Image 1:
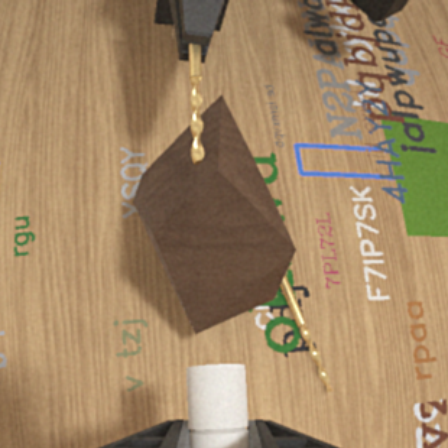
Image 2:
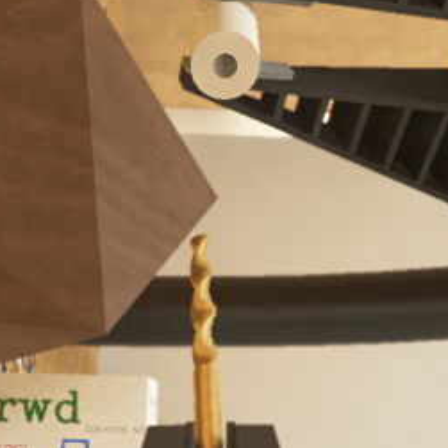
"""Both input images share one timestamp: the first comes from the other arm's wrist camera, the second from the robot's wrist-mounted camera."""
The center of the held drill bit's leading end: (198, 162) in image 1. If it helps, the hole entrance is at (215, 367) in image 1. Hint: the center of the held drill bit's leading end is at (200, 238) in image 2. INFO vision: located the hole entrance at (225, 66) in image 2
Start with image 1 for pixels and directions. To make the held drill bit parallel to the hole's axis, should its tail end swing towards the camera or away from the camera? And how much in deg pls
Away, 2°
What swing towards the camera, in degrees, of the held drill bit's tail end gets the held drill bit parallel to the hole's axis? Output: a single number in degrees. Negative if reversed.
-2
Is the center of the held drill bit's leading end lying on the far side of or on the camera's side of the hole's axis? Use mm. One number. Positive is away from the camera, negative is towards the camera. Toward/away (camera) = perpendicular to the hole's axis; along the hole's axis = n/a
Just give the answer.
5
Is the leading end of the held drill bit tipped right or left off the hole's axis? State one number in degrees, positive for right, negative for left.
0
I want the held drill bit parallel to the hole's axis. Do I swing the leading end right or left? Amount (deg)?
0°
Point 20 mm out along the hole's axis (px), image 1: (211, 291)
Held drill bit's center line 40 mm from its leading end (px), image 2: (207, 413)
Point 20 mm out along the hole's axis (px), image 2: (226, 111)
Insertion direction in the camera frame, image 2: [0.02, -0.76, 0.65]
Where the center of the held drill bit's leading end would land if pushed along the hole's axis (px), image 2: (201, 72)
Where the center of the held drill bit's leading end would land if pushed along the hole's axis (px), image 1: (206, 368)
